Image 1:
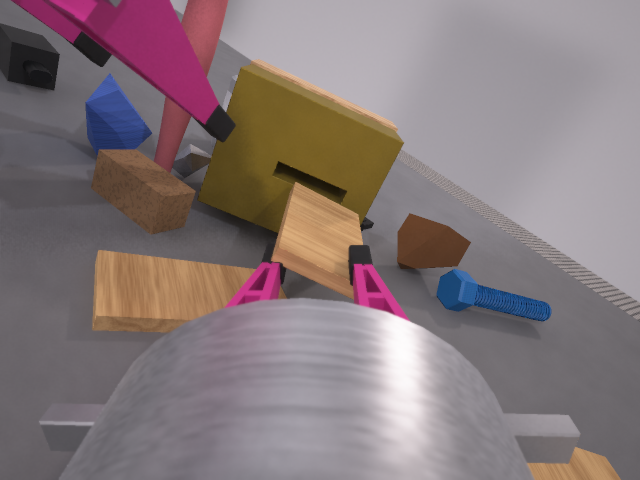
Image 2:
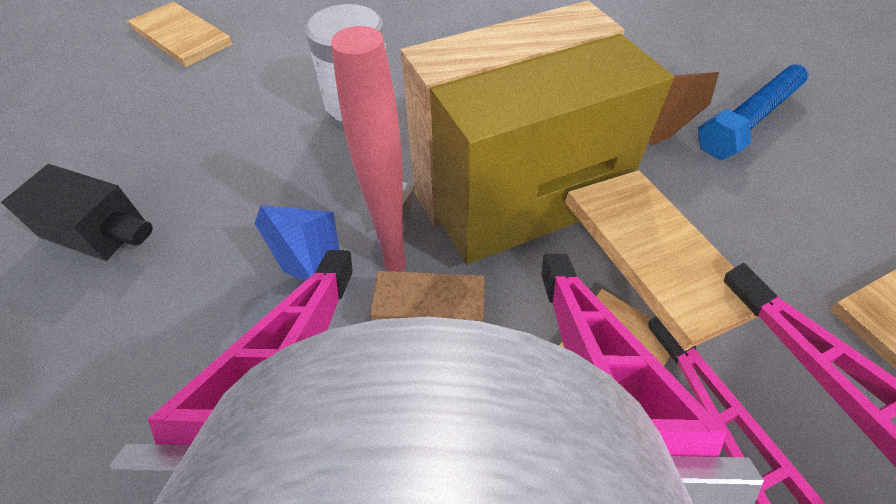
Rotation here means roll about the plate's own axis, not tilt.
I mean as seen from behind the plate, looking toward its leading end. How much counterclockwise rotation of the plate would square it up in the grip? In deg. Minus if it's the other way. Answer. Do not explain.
+28
